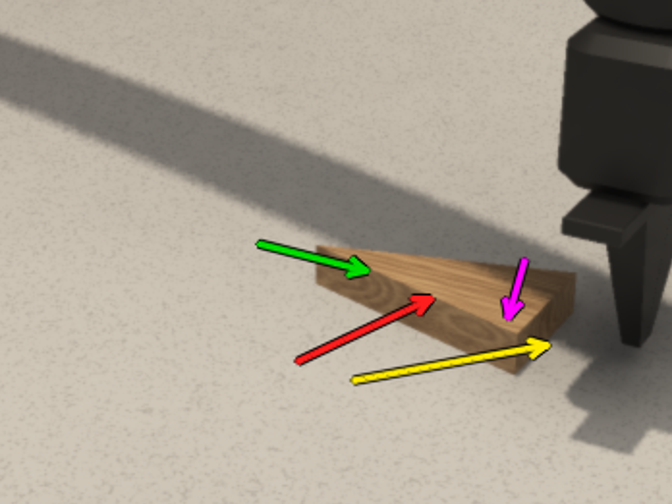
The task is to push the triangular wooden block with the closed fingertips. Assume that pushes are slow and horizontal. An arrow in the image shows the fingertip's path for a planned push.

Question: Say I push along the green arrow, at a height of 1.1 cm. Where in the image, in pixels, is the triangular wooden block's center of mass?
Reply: (466, 302)

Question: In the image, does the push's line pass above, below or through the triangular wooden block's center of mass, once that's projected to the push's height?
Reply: Through it

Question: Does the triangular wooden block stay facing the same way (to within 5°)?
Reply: Yes.
